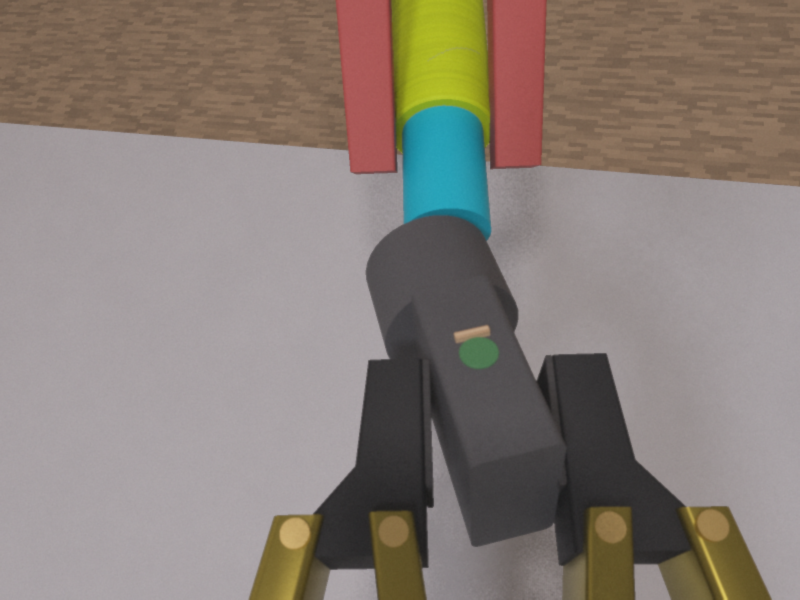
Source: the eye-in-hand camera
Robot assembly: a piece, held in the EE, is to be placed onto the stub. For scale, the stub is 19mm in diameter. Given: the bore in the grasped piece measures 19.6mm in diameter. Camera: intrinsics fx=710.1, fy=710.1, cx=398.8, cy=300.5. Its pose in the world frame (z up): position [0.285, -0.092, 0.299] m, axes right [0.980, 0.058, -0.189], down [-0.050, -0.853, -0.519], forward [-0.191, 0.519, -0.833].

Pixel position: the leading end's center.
(427, 264)

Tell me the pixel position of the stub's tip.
(447, 233)

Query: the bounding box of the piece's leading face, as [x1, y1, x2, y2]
[365, 214, 487, 308]

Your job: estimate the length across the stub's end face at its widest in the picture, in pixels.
88

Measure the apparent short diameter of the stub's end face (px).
47

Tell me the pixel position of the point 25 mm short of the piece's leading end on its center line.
(459, 350)

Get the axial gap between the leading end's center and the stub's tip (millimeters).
6

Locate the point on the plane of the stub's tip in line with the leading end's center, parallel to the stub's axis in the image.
(426, 240)

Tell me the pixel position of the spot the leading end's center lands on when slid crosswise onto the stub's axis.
(448, 257)

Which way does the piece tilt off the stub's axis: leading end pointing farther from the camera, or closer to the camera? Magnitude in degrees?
16 degrees farther

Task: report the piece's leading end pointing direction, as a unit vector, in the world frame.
[-0.31, 0.94, -0.16]

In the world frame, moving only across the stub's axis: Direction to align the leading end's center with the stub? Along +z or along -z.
+z

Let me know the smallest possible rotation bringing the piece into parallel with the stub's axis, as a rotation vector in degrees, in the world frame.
[14, 2, -15]

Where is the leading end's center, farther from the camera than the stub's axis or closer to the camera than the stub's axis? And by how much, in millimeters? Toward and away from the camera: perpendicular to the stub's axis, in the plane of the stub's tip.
2 mm farther

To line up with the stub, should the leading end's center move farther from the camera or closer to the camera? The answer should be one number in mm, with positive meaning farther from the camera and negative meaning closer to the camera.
-2

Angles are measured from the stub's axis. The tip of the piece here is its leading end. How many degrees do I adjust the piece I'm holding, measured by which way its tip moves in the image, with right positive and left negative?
13°

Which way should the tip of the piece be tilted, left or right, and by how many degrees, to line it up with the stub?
Right, 13 degrees
